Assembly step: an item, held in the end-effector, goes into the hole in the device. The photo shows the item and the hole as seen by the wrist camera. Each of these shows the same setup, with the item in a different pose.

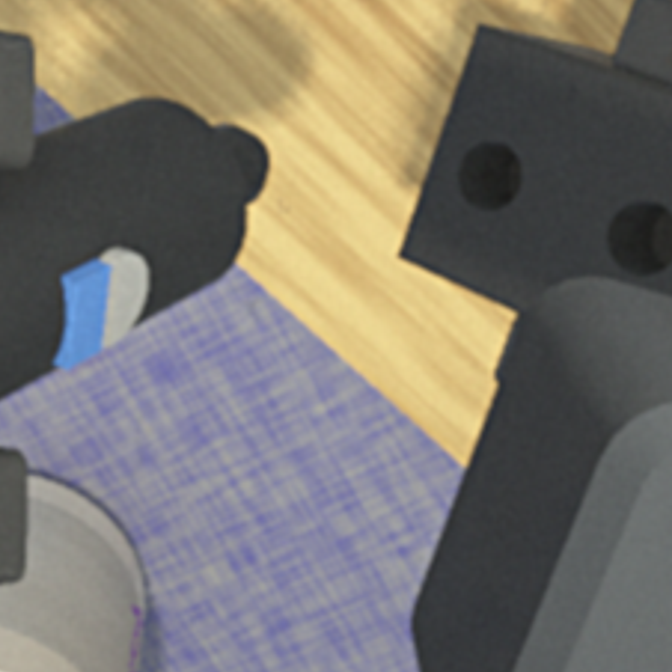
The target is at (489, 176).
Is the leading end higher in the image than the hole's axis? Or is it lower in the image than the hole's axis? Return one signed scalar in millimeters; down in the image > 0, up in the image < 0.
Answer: -0.3
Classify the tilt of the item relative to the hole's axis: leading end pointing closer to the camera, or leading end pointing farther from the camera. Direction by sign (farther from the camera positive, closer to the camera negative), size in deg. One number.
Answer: 4
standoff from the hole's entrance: 61.5 mm

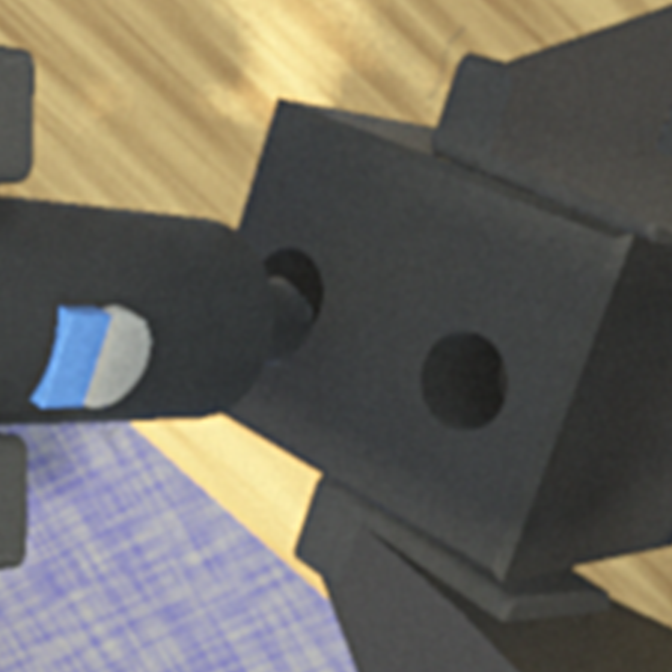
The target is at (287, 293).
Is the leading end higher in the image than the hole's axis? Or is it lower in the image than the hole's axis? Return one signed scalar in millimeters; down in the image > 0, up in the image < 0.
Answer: 3.0
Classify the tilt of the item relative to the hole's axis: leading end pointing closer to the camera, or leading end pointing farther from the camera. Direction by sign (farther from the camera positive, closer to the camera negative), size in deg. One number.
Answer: 0
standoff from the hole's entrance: 2.4 mm

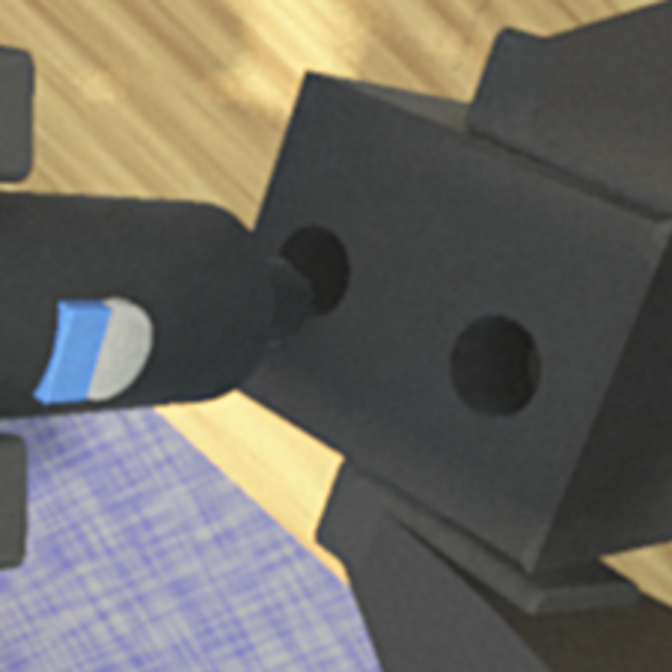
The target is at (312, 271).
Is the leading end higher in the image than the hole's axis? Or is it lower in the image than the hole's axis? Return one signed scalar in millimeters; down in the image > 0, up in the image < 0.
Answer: 3.0
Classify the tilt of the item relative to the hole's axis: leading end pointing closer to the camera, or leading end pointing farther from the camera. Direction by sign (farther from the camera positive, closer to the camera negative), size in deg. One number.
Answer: 0
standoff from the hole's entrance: 0.8 mm

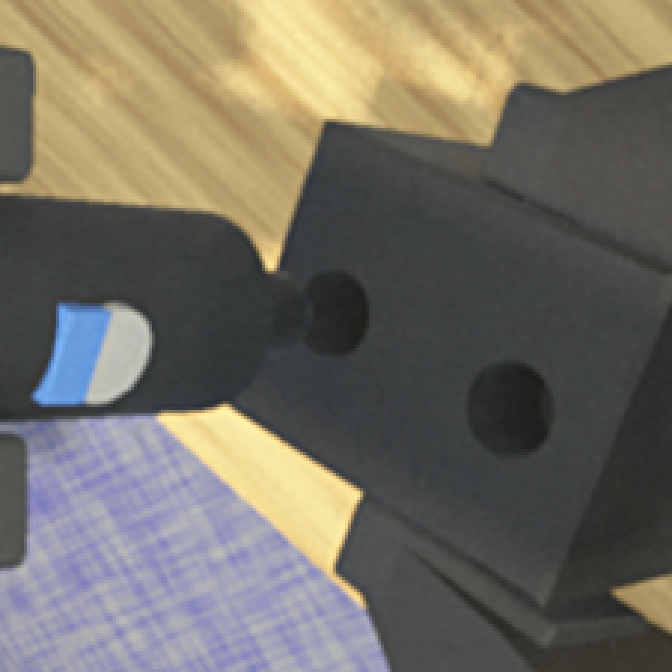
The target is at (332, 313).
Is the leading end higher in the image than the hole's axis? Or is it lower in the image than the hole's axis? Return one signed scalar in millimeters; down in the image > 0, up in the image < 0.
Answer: 0.0
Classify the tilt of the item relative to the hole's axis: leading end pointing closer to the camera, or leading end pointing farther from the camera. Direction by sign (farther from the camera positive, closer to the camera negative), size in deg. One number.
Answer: 0
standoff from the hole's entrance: 7.2 mm

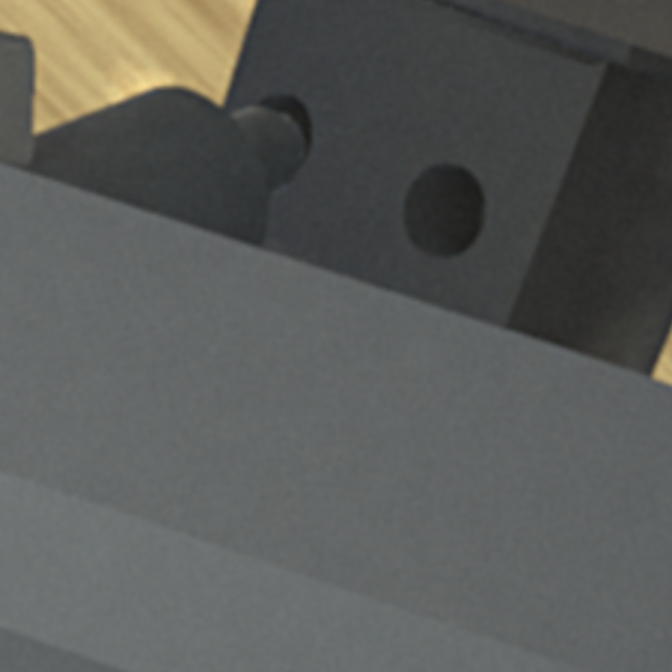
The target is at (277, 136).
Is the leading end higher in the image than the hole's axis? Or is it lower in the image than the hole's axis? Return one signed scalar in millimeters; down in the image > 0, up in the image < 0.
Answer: 0.5
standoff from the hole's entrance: 9.5 mm

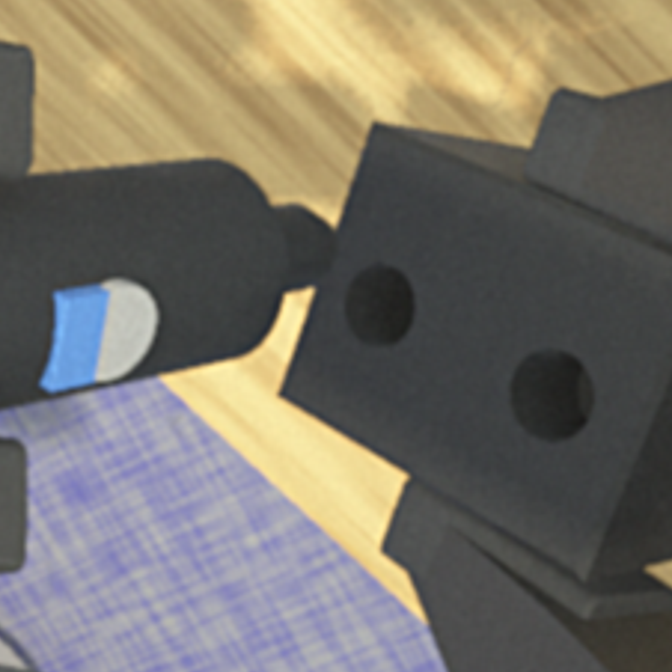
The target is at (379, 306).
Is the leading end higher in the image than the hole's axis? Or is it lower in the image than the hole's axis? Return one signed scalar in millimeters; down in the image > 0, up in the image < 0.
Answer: -6.4
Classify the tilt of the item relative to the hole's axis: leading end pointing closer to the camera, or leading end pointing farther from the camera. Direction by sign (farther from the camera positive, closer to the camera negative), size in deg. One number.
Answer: -4
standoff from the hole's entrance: 18.4 mm

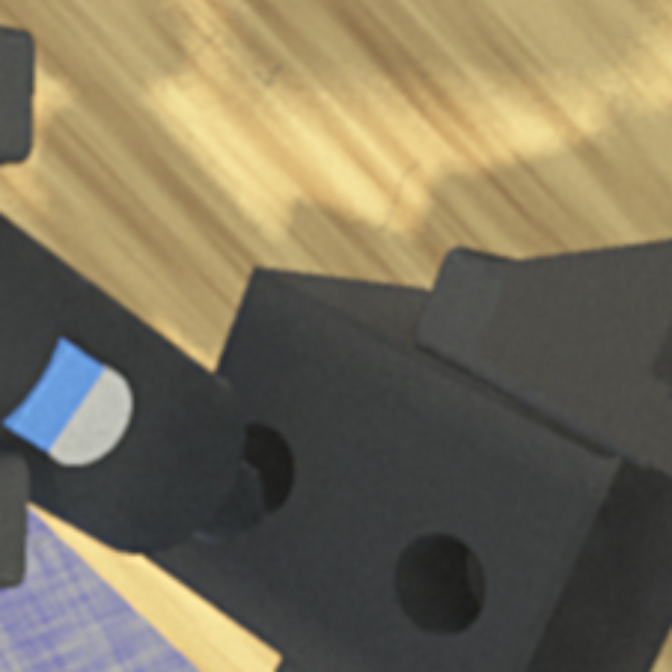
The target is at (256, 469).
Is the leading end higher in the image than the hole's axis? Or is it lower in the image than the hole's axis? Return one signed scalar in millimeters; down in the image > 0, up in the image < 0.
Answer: 4.2
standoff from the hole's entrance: 1.8 mm

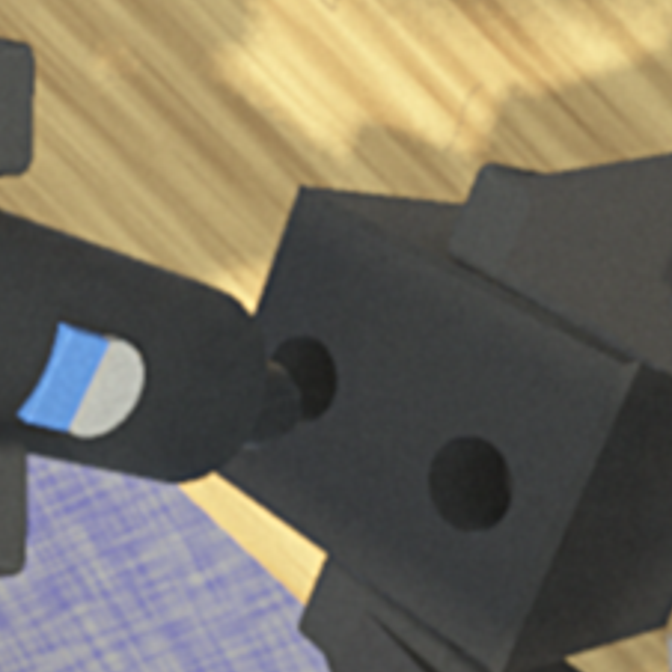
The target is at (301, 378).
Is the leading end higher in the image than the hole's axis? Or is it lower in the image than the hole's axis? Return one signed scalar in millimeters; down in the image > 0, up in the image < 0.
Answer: 3.2
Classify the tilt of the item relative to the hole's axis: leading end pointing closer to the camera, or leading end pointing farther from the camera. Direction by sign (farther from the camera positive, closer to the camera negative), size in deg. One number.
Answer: 2
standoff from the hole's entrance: 8.2 mm
